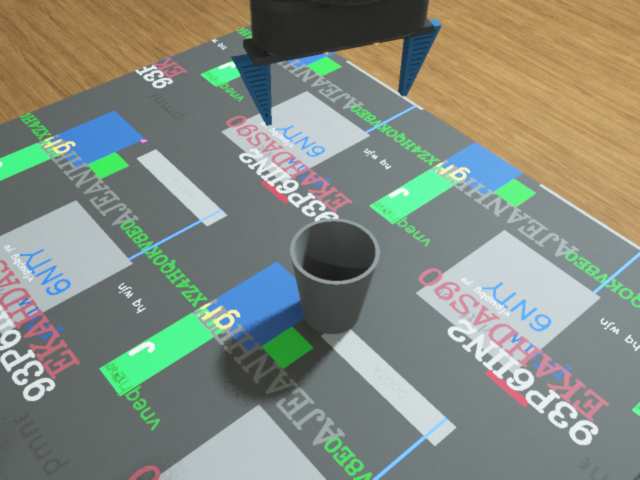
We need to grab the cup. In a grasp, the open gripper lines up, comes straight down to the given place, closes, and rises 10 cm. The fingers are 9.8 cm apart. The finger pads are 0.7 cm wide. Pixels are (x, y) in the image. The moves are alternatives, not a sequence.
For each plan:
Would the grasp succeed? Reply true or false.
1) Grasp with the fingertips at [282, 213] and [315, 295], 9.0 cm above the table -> false
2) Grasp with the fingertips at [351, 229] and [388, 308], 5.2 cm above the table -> false
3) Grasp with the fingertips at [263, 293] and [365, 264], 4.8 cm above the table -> false
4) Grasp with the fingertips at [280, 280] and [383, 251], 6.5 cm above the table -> true
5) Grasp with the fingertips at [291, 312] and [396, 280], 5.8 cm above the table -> false
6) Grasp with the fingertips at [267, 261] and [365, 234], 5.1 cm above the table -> false
